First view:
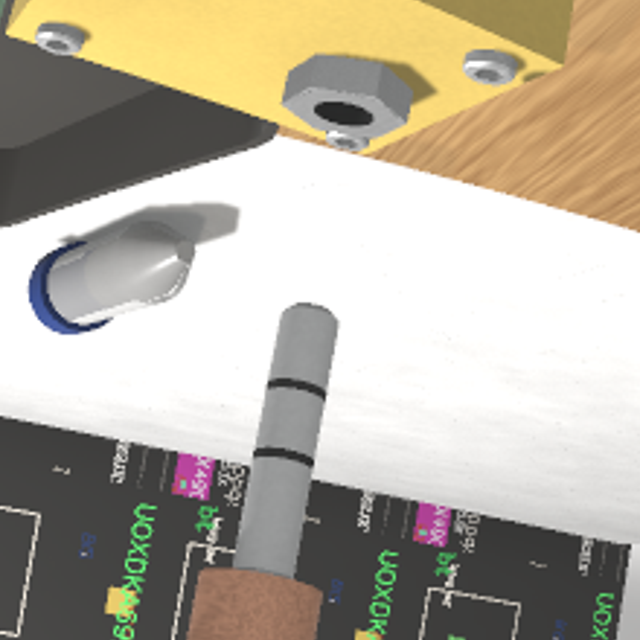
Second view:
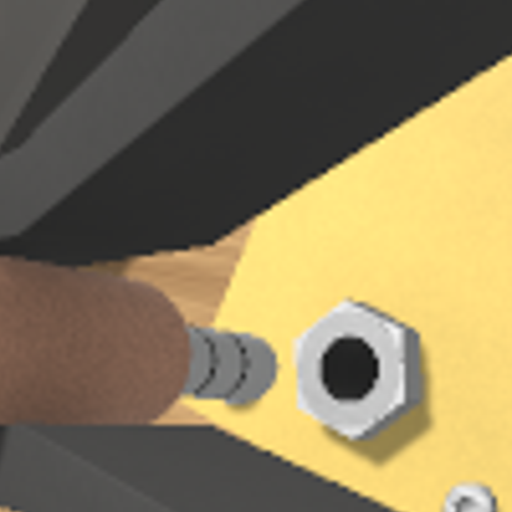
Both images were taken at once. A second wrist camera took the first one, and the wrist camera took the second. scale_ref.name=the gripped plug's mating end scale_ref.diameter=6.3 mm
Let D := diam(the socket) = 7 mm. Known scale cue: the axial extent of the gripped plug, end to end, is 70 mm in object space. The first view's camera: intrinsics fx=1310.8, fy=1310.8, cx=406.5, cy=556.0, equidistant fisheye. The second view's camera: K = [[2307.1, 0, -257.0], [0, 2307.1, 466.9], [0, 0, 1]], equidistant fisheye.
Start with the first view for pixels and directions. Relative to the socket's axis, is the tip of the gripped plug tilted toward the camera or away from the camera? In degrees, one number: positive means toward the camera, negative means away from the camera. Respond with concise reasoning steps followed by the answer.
If it were straight, the gripped plug would be seen about 77° from end-on
It's seen about 68° from end-on
Its rear end leans 77 - 68 = 9° toward the camera, so its tip points away from the camera
Answer: -9

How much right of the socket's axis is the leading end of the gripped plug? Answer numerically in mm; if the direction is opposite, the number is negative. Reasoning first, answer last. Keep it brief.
Tip at [311, 311], socket at [343, 113]
Gap along the axis ≈ 23.7 mm
Pushed straight in, it lands at [351, 110]
Its miss has a component of 6.3 px right
Scale that way ≈ 8.95 px/mm
Offset = 6.3 / 8.95 = 0.7 mm
Answer: 0.7

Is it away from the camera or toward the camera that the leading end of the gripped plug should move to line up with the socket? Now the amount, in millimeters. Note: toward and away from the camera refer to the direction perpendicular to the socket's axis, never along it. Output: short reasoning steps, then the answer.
The first view: tip at [311, 311], socket at [343, 113]
The second view: tip at [250, 368], socket at [349, 369]
Let g be the gap along the axis, d the offset away from the first view's camera, and s the offset to the right in the first view
s ≈ 0.7 mm
In the first view it looks 21.4 mm out along the axis: 0.93 g + 0.38 d = 21.4
In the second view it looks 9.4 mm out along the axis: 0.45 g + 0.89 d - 0.05 s = 9.4
Solving: g = 23.5 mm, d = -1.3 mm
Answer: Away, 1.3 mm
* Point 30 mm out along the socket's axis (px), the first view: [294, 369]
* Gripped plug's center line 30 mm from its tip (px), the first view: [260, 583]
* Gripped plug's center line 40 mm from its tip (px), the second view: [68, 349]
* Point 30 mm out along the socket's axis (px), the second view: [203, 357]
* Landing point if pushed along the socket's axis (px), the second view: [361, 376]
